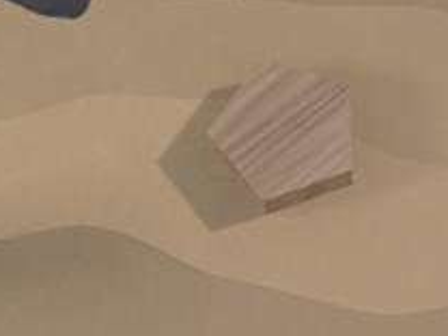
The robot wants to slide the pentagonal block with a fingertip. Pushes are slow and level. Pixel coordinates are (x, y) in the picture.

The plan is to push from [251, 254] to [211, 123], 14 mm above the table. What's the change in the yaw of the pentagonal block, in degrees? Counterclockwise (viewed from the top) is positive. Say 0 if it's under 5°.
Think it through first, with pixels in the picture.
In the picture, it goes mostly up.
The center of mass is at [287, 136]. Projected to the push's height, it's at [286, 132].
The push's line passes left of the center of mass.
Pushing up, left of the center of mass, turns it clockwise.
Answer: -15
